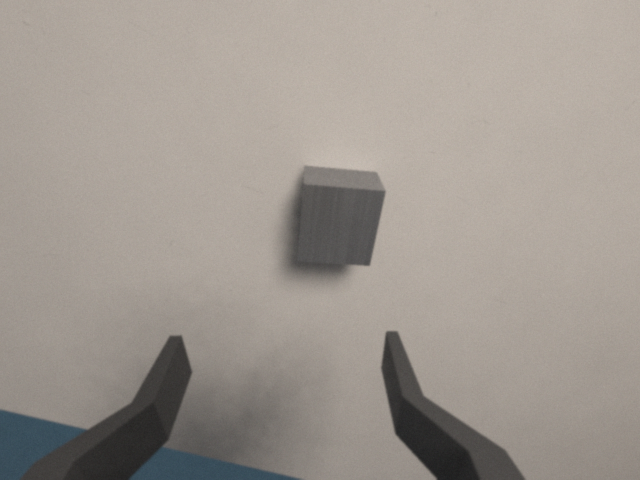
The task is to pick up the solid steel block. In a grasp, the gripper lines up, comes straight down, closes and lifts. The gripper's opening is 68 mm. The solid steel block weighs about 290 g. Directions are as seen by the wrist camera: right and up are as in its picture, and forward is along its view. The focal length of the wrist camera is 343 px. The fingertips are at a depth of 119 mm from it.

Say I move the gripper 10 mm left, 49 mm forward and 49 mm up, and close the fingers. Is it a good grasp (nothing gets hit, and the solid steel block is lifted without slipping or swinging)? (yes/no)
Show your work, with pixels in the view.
Open fingertips: (206, 220) and (344, 219)
Their height above the table: 15 mm
Way in: a finger hits the solid steel block at (354, 244).
Answer: no
